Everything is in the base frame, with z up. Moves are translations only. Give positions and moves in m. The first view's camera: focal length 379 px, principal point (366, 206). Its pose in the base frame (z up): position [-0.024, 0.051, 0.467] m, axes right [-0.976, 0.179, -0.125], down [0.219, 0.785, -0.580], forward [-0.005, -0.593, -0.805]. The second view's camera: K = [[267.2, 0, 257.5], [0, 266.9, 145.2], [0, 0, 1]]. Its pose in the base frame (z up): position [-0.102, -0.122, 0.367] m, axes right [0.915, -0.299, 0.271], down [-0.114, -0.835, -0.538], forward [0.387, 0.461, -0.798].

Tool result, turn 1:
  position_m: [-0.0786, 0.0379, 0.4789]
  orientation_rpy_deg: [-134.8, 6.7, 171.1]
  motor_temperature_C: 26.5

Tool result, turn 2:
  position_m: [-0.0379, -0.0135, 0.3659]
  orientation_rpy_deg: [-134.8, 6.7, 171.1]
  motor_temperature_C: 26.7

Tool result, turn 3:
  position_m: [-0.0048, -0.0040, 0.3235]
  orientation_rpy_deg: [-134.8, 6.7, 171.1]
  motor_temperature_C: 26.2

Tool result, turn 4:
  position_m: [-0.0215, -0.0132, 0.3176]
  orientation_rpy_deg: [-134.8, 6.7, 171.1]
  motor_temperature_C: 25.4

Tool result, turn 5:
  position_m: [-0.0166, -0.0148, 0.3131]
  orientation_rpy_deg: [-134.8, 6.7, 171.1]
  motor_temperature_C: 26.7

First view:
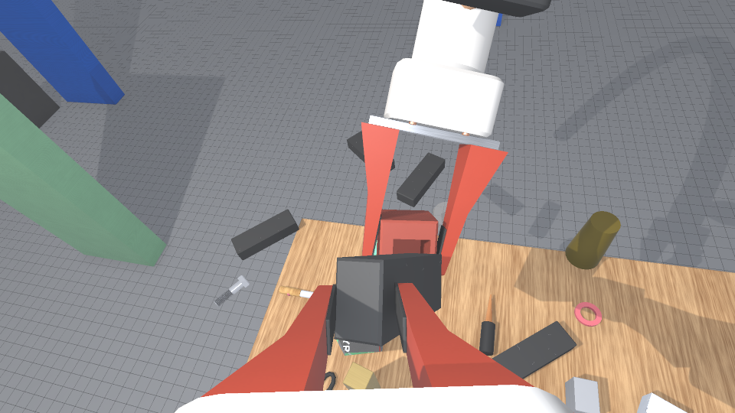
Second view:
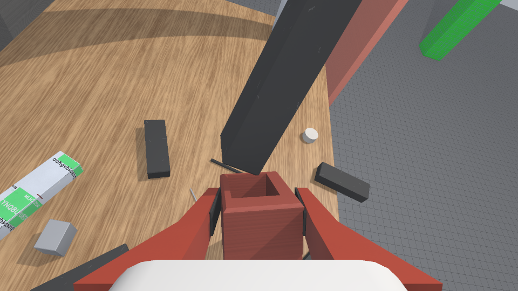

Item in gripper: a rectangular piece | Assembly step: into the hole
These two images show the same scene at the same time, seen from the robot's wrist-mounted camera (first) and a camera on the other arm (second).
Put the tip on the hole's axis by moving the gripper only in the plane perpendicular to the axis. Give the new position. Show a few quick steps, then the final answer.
Now at [-0.0166, -0.0148, 0.3131]
Move by [0.0067, -0.0036, 0.0035]
x: -0.0166 + 0.0067 = -0.0099
y: -0.0148 - 0.0036 = -0.0184
z: 0.3131 + 0.0035 = 0.3166
Answer: [-0.0099, -0.0184, 0.3166]
